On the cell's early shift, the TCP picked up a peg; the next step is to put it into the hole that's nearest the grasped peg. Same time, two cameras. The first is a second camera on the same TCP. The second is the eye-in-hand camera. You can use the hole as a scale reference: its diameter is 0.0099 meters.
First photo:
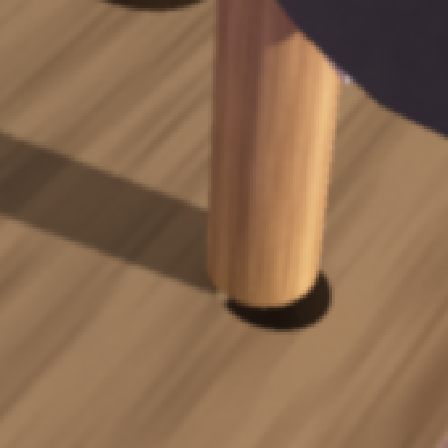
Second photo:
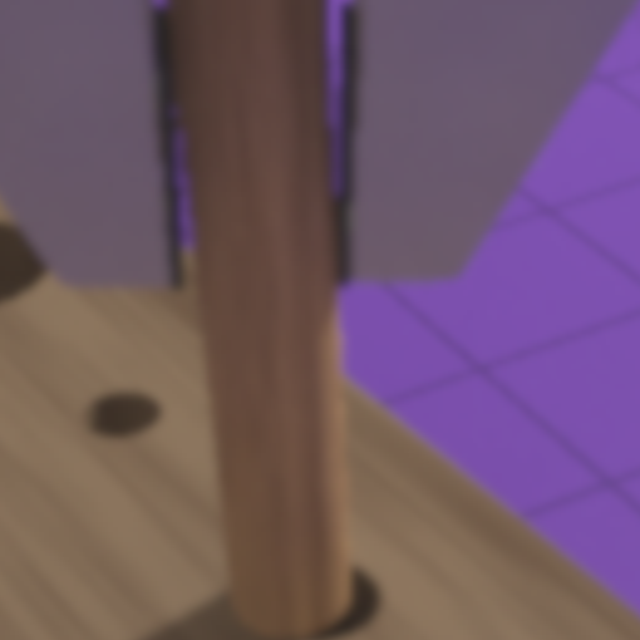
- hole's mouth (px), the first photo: (272, 287)
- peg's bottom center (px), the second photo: (290, 593)
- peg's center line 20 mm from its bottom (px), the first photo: (277, 71)
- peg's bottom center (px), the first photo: (261, 263)
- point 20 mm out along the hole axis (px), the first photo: (322, 86)
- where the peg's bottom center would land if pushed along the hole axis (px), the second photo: (290, 601)
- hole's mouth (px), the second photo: (317, 599)
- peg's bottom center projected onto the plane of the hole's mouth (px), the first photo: (260, 270)

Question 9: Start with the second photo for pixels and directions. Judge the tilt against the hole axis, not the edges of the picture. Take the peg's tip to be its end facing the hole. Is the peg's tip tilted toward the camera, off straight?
No.
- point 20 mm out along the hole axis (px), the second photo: (302, 364)
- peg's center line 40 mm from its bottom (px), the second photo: (254, 106)
